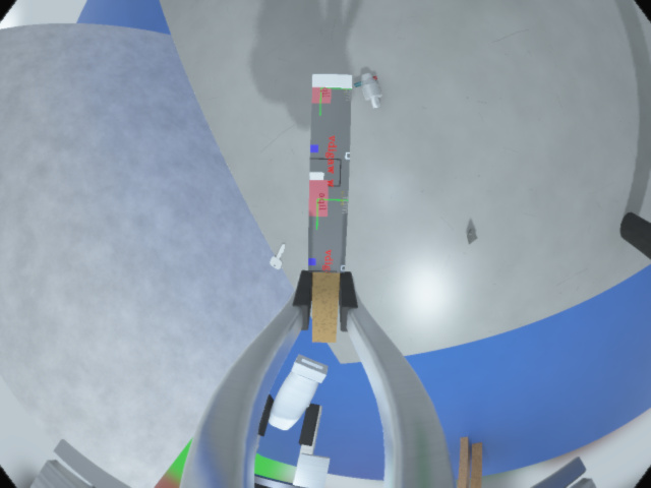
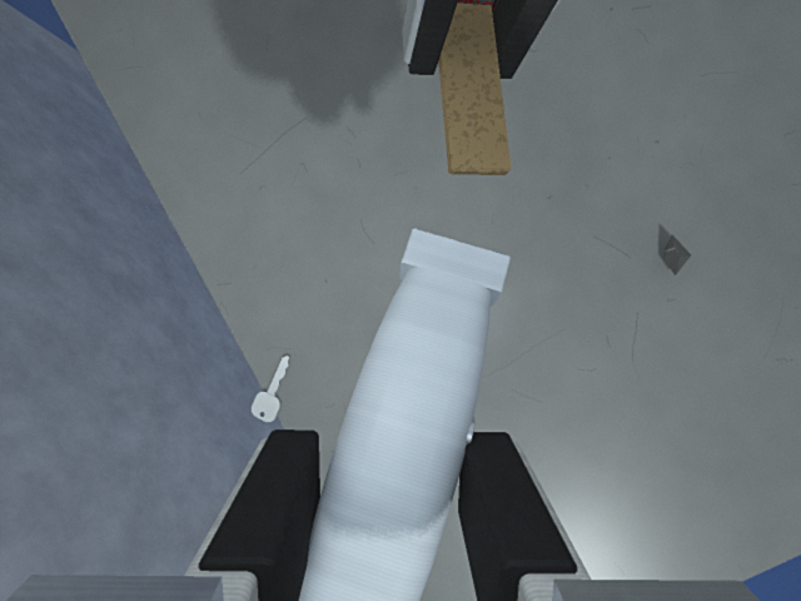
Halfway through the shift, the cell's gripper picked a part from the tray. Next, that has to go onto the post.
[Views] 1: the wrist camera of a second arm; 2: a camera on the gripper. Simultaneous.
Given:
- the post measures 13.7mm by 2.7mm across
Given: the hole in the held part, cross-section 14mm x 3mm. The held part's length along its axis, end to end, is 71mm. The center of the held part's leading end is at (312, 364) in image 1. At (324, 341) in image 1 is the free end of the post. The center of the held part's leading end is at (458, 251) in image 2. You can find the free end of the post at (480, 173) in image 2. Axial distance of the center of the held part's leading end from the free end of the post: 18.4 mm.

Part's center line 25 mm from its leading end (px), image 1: (298, 388)
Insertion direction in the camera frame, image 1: [0.03, -0.97, -0.25]
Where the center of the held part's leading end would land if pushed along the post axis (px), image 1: (312, 341)

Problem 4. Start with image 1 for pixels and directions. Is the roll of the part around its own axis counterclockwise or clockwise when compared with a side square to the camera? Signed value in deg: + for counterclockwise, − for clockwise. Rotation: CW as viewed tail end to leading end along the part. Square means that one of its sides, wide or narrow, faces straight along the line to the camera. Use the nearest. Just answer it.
-8
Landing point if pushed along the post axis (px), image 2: (451, 172)
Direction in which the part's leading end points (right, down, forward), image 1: [0.39, -0.90, -0.19]

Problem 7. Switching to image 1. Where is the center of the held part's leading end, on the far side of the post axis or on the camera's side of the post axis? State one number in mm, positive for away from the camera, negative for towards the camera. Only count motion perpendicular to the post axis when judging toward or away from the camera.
-0.2

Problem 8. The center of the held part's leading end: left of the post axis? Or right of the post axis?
Left

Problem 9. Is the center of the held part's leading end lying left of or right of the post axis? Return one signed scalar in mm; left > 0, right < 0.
6.8

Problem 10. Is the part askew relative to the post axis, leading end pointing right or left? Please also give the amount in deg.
21° right
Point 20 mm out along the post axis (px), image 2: (489, 258)

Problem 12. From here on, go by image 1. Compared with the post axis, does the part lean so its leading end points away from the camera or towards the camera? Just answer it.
Away

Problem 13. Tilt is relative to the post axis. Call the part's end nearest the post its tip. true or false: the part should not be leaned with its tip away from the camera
true

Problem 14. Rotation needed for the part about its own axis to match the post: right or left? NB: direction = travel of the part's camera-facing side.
Right
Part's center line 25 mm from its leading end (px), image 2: (425, 363)

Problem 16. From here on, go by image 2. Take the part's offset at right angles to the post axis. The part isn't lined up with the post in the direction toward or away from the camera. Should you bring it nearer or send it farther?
Farther
